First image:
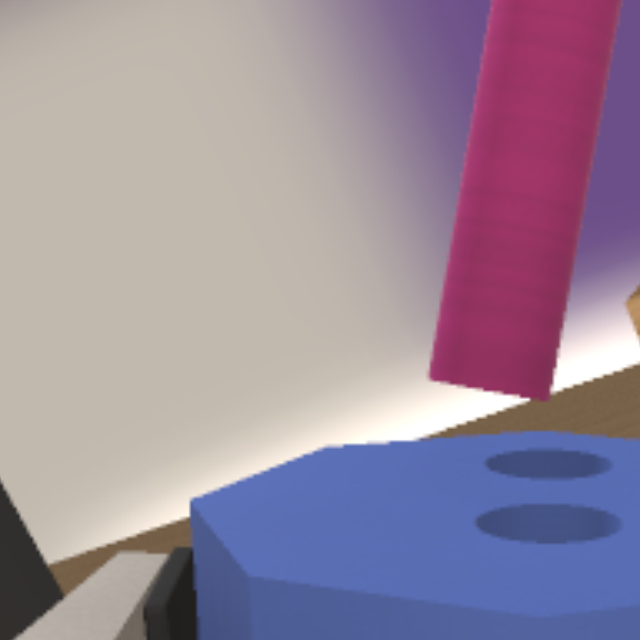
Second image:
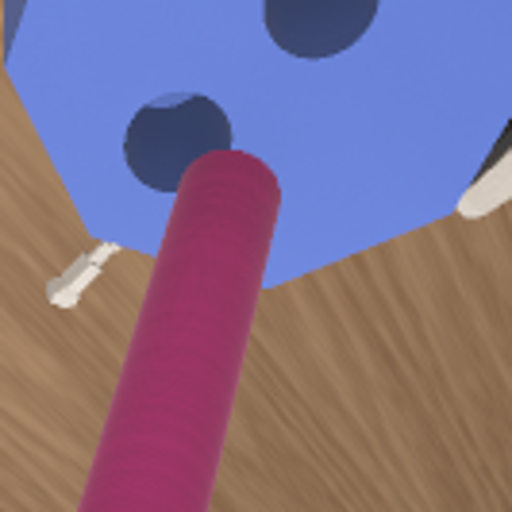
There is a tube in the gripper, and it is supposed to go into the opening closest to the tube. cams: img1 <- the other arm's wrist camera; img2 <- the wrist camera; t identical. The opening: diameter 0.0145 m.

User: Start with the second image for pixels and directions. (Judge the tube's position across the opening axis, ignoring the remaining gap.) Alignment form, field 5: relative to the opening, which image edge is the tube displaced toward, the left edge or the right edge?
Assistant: Right edge
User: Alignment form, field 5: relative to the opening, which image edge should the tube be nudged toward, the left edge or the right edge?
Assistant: Left edge
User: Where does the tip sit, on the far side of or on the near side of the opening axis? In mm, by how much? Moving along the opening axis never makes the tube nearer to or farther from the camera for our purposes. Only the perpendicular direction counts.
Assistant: far side, 4.4 mm
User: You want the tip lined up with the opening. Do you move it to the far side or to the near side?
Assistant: near side
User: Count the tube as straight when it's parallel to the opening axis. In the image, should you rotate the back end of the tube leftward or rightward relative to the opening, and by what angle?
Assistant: Rightward, 14°
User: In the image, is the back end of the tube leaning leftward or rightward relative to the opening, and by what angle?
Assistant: Leftward, 14°
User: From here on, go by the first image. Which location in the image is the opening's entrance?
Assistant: (548, 463)
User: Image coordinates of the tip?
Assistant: (488, 390)
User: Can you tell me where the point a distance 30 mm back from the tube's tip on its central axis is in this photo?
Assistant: (537, 114)
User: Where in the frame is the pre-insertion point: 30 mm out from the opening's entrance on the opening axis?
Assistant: (552, 190)
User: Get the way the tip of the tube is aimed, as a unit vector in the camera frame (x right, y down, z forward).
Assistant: [-0.18, 0.98, 0.13]
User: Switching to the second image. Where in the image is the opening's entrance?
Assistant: (177, 143)
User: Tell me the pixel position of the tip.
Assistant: (229, 197)
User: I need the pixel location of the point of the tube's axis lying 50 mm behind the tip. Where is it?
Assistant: (163, 436)
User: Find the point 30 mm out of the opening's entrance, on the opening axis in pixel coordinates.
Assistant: (198, 267)
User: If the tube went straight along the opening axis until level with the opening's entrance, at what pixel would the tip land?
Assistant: (222, 163)
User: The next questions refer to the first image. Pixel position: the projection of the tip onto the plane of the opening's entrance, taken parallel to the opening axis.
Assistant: (488, 467)
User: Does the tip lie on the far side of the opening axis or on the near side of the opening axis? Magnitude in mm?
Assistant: near side, 1.9 mm
